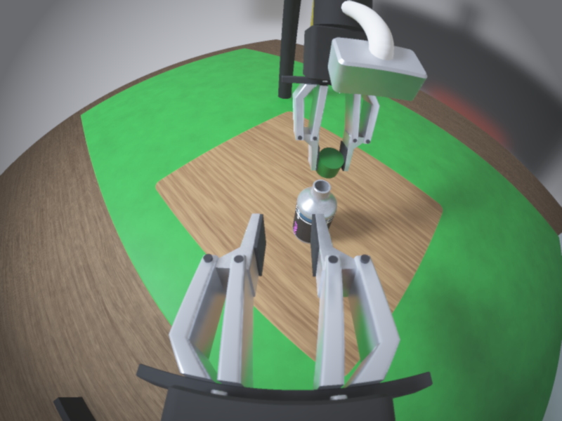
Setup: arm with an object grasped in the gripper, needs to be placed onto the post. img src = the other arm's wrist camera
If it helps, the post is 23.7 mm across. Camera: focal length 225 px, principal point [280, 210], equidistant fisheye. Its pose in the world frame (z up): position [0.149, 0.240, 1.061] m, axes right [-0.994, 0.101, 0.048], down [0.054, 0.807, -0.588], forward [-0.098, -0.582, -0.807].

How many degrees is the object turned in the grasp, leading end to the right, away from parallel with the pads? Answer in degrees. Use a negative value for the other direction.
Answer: -2.9
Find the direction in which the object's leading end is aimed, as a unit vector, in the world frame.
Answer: [0.01, -0.25, -0.97]
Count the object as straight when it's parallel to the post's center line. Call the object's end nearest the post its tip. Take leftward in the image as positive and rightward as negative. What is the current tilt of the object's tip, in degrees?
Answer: 6.2°
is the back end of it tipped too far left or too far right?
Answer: right
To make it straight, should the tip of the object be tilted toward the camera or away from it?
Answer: The tip should be tilted 13.4° toward the camera.
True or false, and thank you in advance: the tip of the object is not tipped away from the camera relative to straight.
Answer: False
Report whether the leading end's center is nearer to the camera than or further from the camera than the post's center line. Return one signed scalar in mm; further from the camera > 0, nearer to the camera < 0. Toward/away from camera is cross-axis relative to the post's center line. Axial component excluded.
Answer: -2
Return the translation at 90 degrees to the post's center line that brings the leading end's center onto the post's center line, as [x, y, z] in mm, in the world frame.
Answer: [-1.3, -1.8, 0.0]
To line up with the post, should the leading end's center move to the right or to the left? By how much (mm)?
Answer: 0 mm
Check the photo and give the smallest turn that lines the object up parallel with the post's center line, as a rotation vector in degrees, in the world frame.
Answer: [15, 0, 0]
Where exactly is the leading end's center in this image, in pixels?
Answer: [326, 168]
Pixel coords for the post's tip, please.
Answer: [322, 186]
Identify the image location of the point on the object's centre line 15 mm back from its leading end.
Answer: [329, 161]
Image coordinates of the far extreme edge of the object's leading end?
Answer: [329, 158]
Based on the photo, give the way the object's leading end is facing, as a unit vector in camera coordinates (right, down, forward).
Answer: [-0.08, 0.36, 0.93]
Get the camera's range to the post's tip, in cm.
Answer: 29.2 cm
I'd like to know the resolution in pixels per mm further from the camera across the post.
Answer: 0.6
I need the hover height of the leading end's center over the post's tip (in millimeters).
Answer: 34
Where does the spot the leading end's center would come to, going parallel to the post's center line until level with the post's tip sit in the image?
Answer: [321, 187]
